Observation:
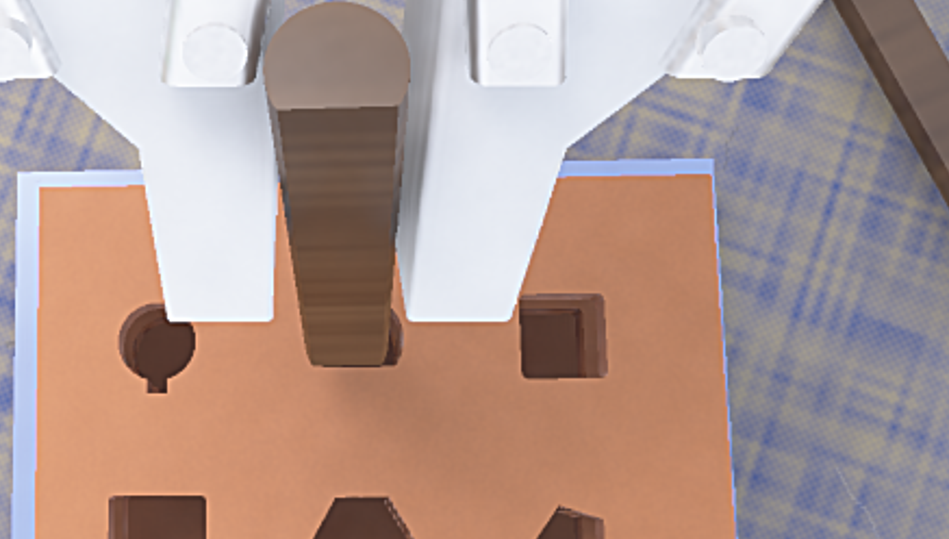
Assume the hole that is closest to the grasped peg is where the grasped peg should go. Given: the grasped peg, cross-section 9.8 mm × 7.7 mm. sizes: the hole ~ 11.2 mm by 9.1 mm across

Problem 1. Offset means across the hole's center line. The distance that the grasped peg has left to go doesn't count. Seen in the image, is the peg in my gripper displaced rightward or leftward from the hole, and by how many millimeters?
Leftward, 1.7 mm

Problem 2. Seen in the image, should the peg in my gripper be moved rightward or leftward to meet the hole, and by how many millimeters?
Rightward, 1.7 mm

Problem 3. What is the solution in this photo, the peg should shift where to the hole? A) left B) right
B

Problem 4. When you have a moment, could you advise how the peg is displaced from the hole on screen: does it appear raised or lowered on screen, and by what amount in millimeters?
Lowered, 1.2 mm

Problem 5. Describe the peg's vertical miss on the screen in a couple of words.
Too far down

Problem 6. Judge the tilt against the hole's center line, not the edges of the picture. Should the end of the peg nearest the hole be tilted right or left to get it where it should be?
left

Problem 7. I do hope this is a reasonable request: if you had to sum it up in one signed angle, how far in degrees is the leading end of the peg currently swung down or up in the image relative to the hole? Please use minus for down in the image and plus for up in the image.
-7°
